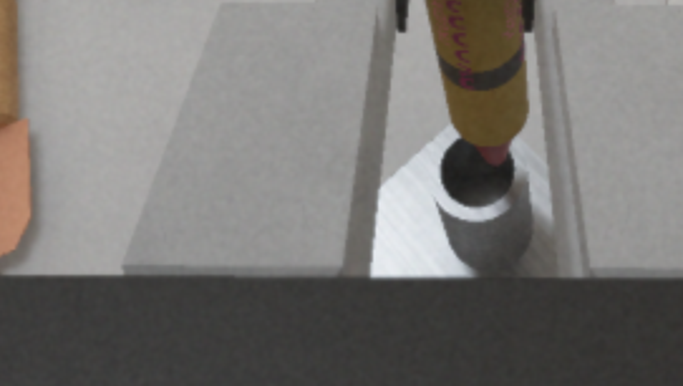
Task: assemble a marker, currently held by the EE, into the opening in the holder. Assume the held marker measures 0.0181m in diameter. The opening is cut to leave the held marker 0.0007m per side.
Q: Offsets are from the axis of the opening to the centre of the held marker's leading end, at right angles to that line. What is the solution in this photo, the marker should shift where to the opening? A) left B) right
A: A

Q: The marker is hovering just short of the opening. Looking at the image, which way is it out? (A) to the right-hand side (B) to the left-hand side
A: A

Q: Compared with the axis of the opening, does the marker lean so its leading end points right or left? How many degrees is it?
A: Left, 1 degree

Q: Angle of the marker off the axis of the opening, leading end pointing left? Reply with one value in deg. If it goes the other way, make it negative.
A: +1

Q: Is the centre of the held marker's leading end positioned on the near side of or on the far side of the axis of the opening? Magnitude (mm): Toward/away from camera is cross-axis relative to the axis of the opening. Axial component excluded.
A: Near side, 1.7 mm

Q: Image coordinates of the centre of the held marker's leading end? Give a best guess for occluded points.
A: (497, 167)

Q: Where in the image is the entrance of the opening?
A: (477, 169)

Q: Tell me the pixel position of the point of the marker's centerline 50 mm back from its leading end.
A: (483, 70)

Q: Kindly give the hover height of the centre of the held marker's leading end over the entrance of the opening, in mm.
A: 2.1 mm

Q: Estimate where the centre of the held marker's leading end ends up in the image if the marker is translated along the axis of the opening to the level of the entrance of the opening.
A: (497, 171)

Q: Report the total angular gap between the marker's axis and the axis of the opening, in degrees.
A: 1 degree
